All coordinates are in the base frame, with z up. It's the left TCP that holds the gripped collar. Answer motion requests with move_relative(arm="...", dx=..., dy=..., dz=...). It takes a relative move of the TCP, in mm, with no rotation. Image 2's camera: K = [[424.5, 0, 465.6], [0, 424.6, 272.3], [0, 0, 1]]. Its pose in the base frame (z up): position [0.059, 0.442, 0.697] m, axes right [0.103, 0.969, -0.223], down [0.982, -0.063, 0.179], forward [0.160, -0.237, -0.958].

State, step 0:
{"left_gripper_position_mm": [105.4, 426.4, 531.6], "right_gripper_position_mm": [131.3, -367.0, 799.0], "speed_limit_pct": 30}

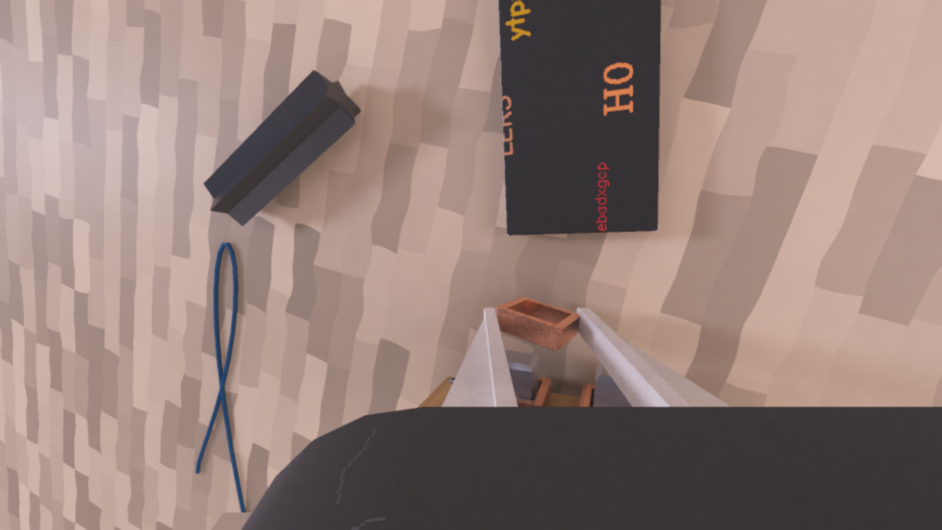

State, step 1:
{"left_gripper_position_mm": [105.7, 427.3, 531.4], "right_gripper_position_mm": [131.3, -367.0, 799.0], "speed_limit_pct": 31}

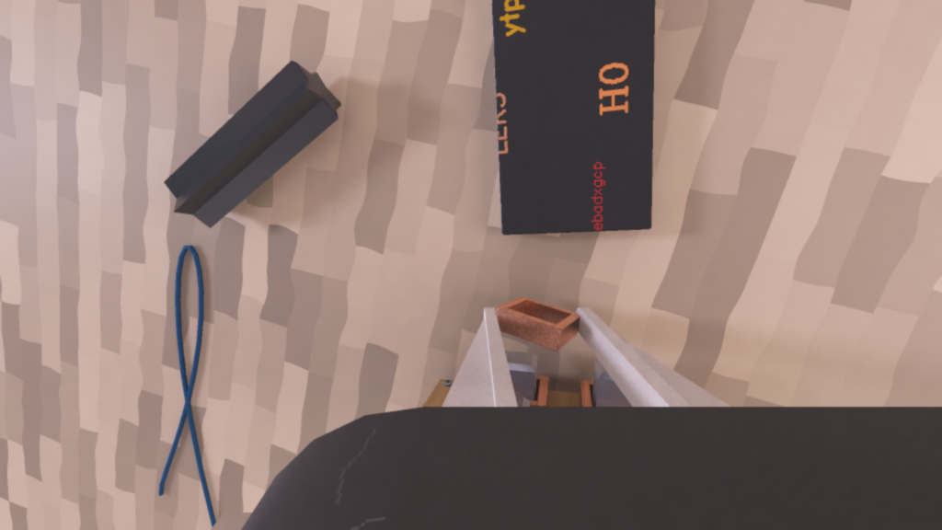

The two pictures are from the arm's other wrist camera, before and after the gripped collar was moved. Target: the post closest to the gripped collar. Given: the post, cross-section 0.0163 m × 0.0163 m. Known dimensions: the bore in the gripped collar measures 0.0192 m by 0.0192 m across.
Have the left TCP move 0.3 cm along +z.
move_relative(arm="left", dx=0.0, dy=0.0, dz=3.0)
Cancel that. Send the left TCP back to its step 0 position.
move_relative(arm="left", dx=-0.3, dy=-0.9, dz=0.2)
